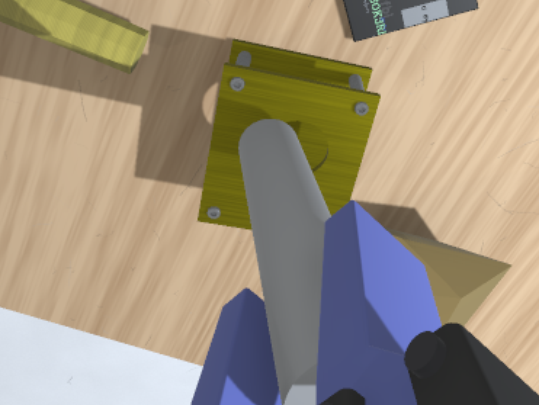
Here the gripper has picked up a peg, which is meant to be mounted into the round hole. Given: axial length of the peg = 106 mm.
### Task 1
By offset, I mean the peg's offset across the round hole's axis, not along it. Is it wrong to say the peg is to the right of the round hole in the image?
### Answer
Yes

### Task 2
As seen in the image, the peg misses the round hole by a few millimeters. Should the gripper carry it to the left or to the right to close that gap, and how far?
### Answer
To the right, 9.8 mm

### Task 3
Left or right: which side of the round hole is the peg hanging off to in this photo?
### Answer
left

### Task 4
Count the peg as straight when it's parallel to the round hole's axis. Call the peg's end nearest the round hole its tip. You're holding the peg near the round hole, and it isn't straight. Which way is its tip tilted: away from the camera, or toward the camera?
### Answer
away

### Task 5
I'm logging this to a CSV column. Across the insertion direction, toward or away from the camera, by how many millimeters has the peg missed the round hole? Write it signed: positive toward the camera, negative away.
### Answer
5.6

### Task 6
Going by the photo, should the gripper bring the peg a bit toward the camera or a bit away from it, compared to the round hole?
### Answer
A bit away from the camera, 5.6 mm.

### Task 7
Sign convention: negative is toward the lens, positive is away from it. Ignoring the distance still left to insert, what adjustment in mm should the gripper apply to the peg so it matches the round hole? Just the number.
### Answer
5.6

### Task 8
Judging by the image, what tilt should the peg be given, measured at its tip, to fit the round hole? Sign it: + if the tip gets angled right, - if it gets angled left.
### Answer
9°
